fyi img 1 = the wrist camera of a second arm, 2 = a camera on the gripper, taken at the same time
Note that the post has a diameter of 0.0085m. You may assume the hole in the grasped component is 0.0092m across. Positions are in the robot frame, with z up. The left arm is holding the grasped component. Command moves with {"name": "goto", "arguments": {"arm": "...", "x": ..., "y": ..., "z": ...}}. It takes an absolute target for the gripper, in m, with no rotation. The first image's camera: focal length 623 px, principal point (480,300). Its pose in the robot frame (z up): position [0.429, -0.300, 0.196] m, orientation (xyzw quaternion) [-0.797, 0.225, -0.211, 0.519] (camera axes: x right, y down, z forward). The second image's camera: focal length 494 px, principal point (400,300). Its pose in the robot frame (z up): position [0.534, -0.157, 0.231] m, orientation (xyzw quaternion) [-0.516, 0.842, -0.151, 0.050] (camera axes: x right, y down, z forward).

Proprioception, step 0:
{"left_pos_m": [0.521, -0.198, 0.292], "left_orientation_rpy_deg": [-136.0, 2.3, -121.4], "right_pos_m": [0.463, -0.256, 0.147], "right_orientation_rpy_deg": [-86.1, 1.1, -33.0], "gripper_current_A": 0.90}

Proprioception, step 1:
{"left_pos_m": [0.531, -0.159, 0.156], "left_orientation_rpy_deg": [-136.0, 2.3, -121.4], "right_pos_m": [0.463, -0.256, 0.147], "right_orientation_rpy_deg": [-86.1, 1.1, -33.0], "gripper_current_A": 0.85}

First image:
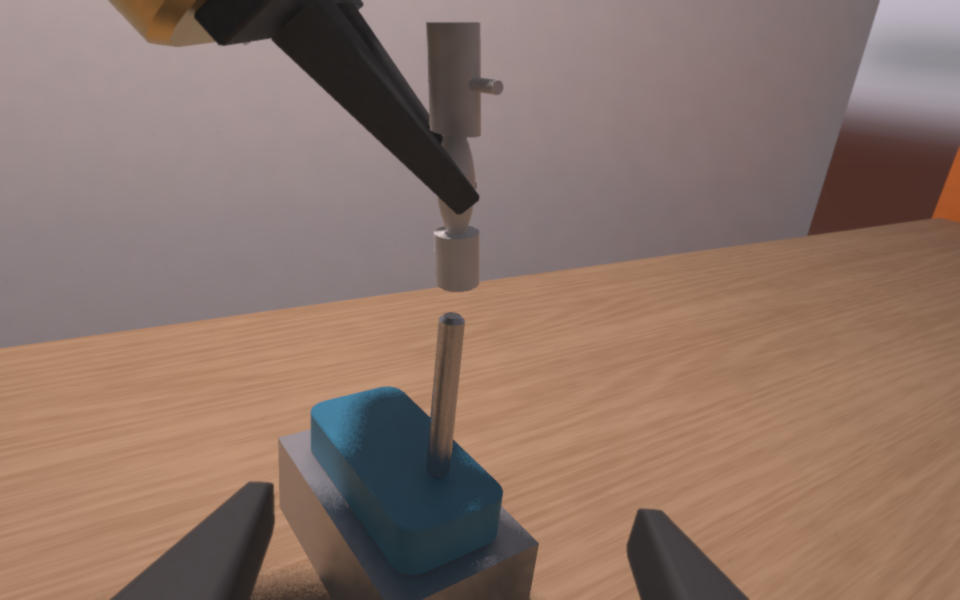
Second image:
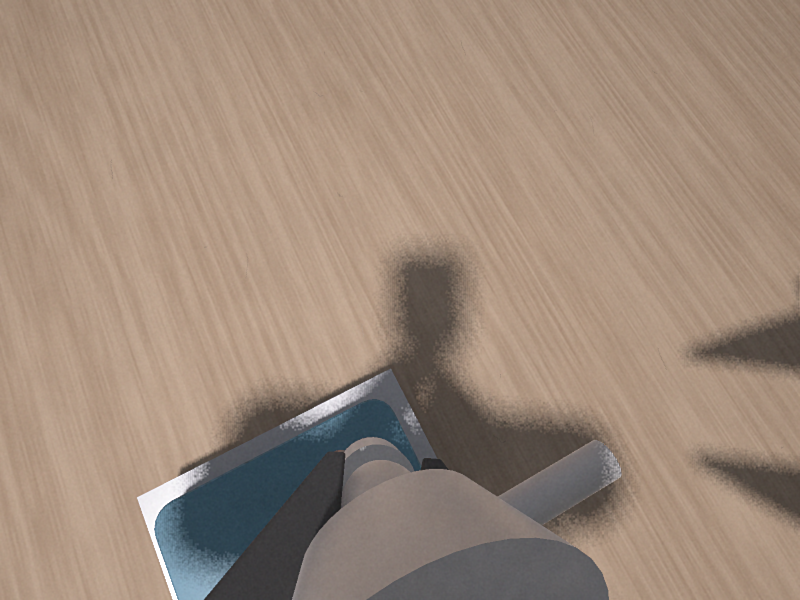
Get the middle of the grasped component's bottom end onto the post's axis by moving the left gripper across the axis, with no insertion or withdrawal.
{"name": "goto", "arguments": {"arm": "left", "x": 0.534, "y": -0.153, "z": 0.156}}
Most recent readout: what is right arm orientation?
[-86.1, 1.1, -33.0]
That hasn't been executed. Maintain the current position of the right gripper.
{"name": "goto", "arguments": {"arm": "right", "x": 0.463, "y": -0.256, "z": 0.147}}
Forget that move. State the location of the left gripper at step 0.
[0.521, -0.198, 0.292]
